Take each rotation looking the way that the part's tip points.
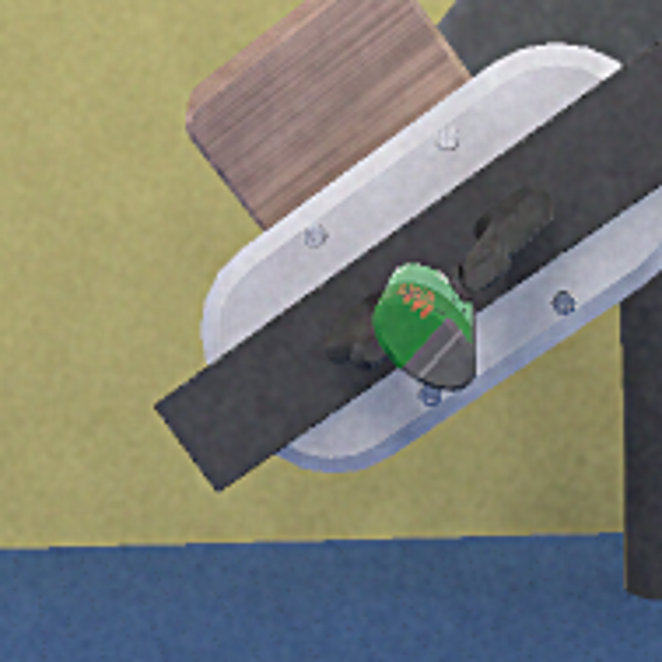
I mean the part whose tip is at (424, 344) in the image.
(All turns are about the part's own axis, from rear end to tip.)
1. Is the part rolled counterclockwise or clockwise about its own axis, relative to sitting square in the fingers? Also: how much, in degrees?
13 degrees clockwise
